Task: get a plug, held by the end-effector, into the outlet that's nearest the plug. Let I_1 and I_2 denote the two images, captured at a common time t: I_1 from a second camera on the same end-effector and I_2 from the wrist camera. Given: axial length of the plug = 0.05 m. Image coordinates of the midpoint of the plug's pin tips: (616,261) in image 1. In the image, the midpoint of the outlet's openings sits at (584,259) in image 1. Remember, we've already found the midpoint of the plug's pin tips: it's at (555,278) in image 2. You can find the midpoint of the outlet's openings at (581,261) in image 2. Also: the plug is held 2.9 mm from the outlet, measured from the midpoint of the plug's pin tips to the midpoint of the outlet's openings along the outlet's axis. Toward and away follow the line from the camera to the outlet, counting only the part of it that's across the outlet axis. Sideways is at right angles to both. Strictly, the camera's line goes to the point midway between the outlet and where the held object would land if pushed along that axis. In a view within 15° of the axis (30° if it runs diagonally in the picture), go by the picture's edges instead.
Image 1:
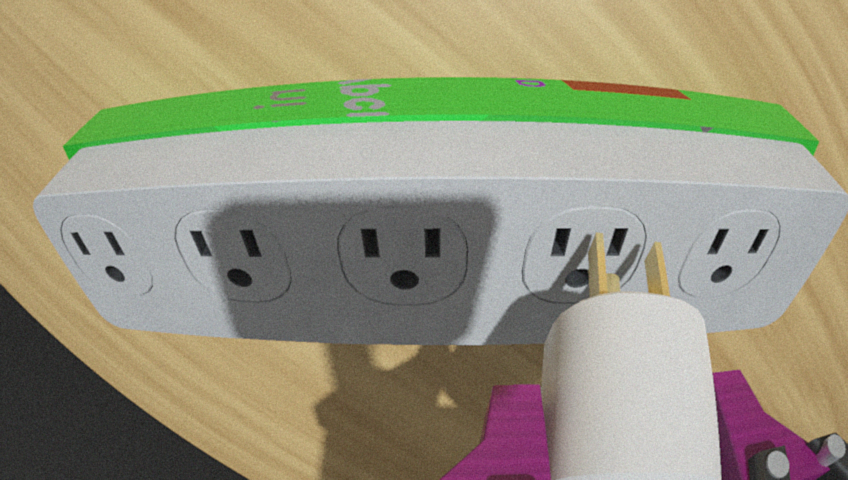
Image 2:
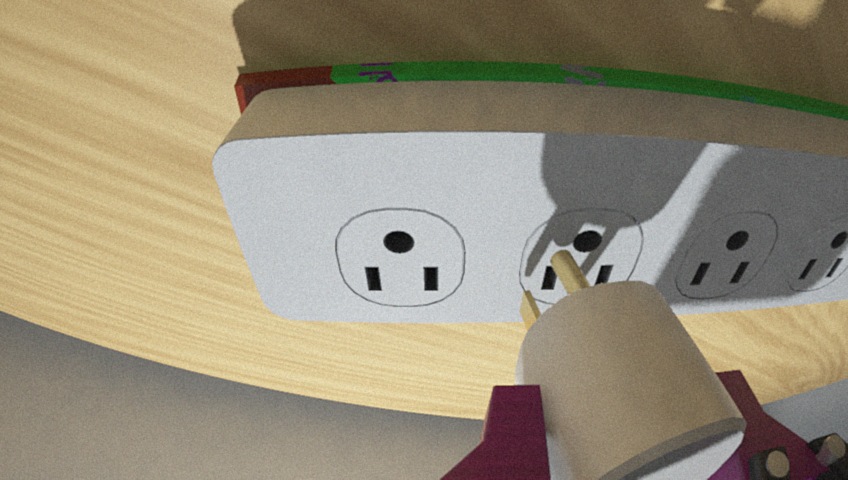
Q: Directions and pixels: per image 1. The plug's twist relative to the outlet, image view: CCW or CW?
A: CW
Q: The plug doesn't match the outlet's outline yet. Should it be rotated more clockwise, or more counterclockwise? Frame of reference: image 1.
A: It should be rotated more counterclockwise.
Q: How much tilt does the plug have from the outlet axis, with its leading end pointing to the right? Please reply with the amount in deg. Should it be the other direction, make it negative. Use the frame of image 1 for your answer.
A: 12
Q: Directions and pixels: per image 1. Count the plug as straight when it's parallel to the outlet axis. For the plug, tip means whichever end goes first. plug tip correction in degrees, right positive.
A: -12
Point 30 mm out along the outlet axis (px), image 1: (617,380)
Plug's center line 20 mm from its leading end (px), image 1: (622,344)
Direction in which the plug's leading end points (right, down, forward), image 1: [0.19, -0.74, 0.64]
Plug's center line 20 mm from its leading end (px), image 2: (591,348)
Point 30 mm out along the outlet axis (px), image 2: (614,381)
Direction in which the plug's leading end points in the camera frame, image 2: [-0.14, -0.58, 0.80]
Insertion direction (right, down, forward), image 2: [0.03, -0.67, 0.74]
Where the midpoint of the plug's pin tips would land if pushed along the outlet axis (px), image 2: (552,269)
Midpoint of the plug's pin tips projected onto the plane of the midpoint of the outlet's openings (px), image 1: (613,252)
